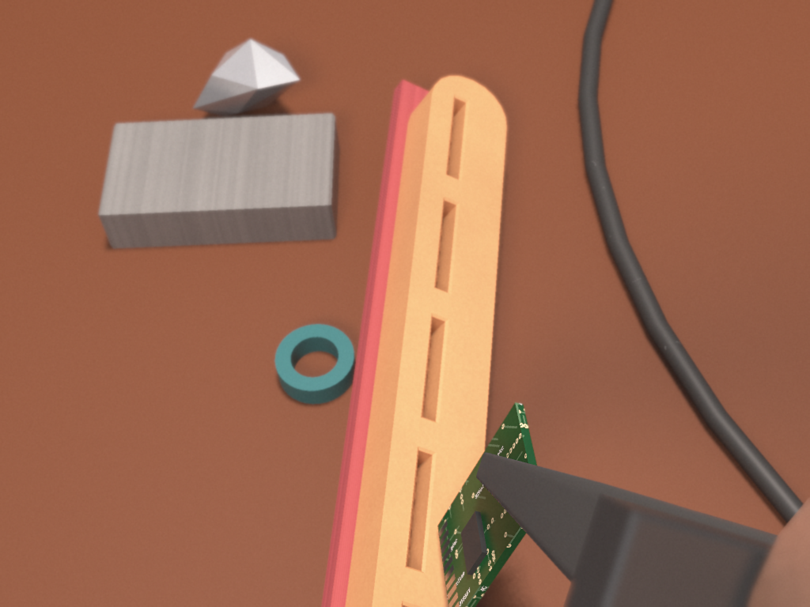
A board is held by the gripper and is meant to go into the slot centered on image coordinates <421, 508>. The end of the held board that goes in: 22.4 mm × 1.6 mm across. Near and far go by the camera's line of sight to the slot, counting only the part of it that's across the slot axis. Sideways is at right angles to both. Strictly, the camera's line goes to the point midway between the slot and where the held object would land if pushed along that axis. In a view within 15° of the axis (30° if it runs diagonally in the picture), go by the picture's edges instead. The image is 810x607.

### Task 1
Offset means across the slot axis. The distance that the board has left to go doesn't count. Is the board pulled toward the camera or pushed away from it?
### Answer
pulled
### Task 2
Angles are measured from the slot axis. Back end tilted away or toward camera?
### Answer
away
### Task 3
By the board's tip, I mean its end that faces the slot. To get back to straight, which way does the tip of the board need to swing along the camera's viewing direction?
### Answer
Away from the camera
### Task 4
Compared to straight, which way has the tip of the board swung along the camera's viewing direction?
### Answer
Toward the camera
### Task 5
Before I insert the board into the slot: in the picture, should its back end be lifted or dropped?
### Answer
Dropped
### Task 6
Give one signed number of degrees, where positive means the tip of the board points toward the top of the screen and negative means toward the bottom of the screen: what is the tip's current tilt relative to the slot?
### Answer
-17
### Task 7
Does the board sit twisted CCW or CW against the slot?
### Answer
It sits twisted 3° CCW.
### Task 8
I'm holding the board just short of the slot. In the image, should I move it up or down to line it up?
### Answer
up
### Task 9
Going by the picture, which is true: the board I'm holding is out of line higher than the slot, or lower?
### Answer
lower
